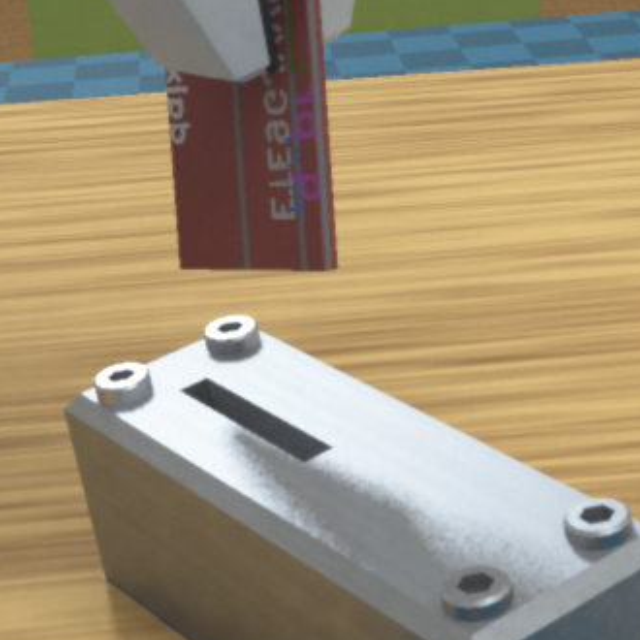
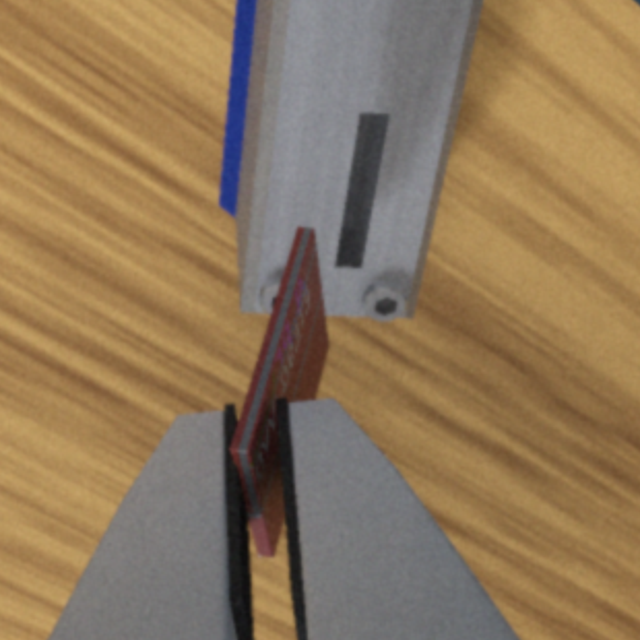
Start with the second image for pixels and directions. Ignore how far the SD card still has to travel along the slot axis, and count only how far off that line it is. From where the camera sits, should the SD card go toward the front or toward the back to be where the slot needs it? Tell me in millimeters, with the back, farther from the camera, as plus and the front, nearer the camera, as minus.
-3.4 mm

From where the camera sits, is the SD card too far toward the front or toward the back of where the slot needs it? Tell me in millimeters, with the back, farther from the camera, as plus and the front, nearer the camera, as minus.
+3.4 mm

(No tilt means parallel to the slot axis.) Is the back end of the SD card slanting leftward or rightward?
It slants leftward.

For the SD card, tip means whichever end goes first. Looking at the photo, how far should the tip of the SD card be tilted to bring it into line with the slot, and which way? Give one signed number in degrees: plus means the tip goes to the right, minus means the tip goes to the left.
-18.3°

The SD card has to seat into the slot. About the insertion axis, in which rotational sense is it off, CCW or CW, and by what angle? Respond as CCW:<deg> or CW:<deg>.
CCW:10.9

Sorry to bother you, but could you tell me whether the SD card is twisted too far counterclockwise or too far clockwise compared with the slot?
Counterclockwise

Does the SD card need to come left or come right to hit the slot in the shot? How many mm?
Right, 7.9 mm

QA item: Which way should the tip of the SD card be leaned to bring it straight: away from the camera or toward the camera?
The tip should be leaned 9.5° away from the camera.

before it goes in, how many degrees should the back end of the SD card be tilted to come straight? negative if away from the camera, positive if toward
+9.5°

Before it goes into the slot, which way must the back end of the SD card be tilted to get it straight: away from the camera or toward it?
The back end must be tilted 9.5° toward the camera.
